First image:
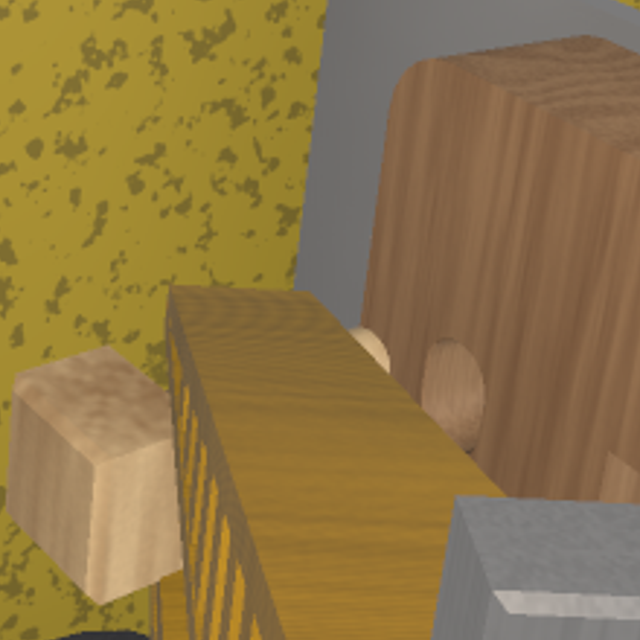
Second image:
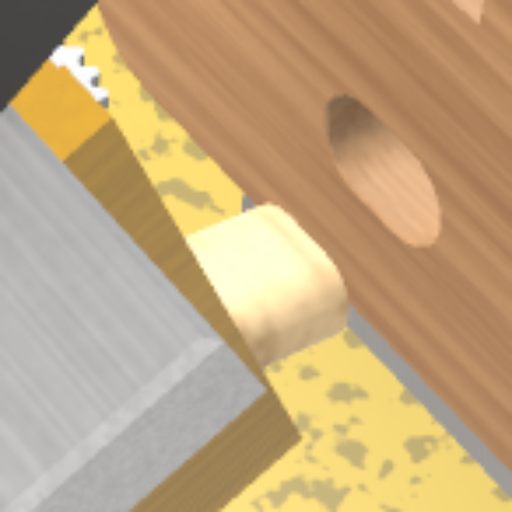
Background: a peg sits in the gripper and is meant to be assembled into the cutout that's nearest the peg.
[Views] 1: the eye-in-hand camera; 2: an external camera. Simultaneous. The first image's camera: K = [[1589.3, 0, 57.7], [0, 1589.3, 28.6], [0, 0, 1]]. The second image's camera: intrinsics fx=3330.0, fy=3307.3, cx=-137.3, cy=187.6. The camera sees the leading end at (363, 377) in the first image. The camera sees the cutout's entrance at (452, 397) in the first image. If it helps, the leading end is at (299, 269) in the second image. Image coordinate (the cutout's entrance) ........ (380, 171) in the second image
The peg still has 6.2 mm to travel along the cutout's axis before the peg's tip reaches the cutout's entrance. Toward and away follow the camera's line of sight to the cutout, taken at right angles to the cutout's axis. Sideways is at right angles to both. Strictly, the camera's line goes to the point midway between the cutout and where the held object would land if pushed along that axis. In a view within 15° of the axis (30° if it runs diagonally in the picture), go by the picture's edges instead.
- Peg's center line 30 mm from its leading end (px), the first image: (132, 459)
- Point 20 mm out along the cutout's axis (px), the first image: (292, 442)
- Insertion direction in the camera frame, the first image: [0.89, -0.11, 0.45]
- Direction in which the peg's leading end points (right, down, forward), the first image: [0.83, -0.14, 0.54]
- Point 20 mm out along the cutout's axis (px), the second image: (143, 292)
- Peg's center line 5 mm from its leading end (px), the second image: (241, 294)
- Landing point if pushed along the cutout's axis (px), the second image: (369, 232)
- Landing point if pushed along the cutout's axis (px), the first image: (410, 364)

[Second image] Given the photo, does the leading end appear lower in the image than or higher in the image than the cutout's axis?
Lower

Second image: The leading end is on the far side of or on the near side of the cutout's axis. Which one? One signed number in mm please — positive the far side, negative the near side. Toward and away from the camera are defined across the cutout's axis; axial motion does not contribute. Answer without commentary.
5.7

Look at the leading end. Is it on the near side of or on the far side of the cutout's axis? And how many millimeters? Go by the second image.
Far side, 5.7 mm

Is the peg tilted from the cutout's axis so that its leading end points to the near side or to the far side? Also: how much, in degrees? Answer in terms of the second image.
Far side, 5°

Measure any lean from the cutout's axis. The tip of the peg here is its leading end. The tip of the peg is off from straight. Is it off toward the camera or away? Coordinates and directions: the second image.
away

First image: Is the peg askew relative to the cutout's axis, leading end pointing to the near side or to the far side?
Far side

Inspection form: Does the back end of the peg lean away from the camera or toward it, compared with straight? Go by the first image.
The back end leans 5° toward the camera.
